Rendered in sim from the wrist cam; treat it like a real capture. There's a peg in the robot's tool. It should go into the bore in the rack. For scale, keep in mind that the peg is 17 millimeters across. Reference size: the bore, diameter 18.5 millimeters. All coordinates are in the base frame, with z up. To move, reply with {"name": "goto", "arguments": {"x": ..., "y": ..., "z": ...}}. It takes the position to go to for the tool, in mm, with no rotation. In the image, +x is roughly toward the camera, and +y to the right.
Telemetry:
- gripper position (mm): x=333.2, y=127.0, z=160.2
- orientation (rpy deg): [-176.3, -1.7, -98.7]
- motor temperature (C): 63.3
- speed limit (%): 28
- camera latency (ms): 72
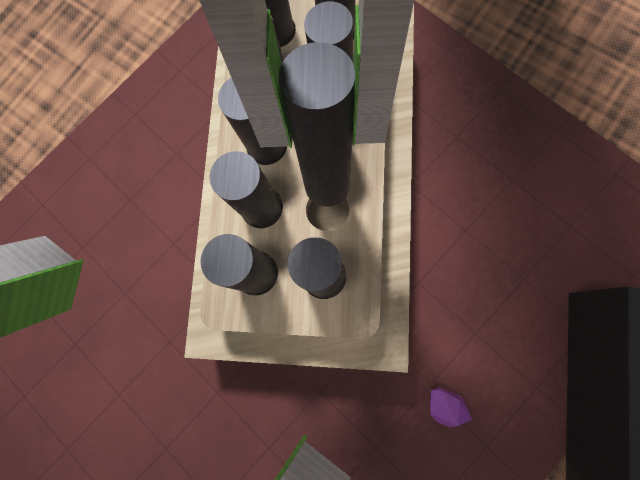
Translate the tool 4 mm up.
{"name": "goto", "arguments": {"x": 333.2, "y": 127.0, "z": 164.2}}

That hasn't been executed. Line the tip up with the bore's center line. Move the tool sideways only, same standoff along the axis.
{"name": "goto", "arguments": {"x": 336.8, "y": 125.0, "z": 160.2}}
